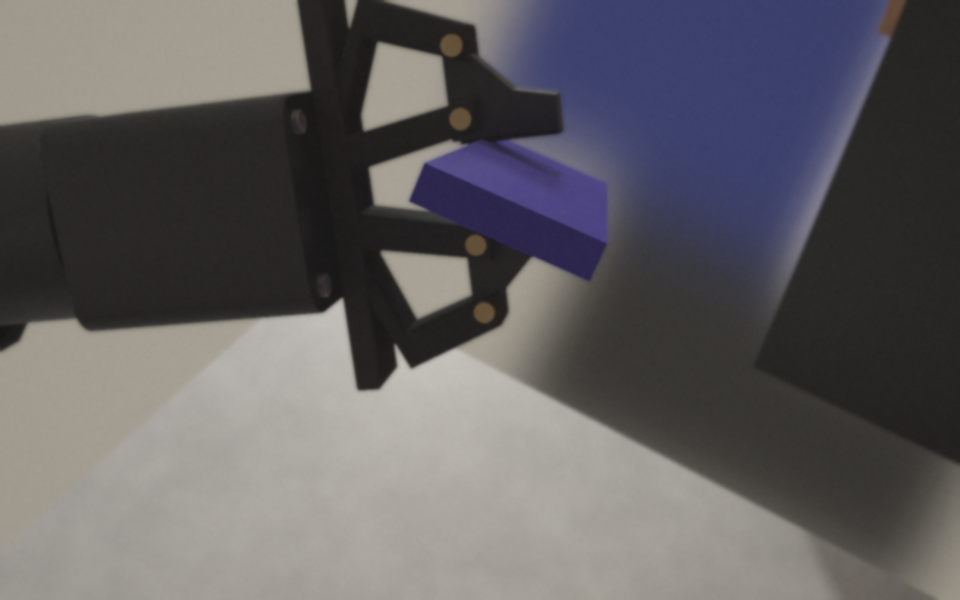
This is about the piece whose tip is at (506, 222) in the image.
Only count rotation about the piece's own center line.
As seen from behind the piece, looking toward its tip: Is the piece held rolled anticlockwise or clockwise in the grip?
anticlockwise
